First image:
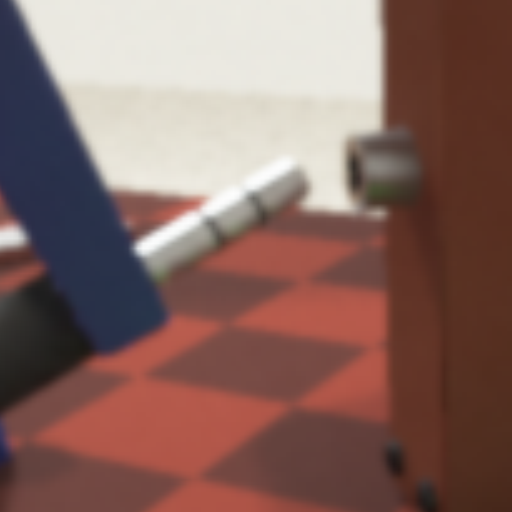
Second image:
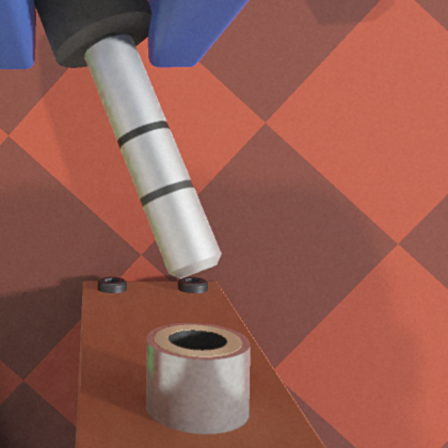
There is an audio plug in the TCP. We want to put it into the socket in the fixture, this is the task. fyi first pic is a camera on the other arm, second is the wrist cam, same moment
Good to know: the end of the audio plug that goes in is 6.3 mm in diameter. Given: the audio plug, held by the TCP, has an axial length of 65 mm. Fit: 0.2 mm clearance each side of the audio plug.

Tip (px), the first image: [300, 177]
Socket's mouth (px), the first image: [353, 172]
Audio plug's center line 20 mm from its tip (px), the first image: [189, 243]
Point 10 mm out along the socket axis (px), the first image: [286, 178]
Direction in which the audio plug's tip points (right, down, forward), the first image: [0.79, -0.43, 0.45]
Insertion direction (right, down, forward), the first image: [0.98, -0.07, 0.19]
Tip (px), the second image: [197, 271]
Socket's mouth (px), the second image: [197, 340]
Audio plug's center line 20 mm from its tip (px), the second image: [134, 113]
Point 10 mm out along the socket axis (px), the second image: [198, 254]
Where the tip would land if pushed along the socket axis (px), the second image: [197, 339]
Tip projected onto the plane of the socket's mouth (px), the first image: [353, 173]

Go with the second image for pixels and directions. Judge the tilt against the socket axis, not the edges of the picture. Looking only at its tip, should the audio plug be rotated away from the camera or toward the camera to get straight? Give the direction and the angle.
Away from the camera, 16°

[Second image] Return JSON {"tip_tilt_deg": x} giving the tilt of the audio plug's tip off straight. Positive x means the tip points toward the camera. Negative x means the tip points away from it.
{"tip_tilt_deg": 16}

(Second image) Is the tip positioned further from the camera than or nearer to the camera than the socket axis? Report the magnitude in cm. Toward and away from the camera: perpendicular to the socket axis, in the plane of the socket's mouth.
0.0 cm

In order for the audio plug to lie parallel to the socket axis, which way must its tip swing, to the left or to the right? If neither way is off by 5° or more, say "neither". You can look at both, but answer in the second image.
Left

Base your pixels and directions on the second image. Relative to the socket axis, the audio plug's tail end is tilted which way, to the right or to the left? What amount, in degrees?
22° left
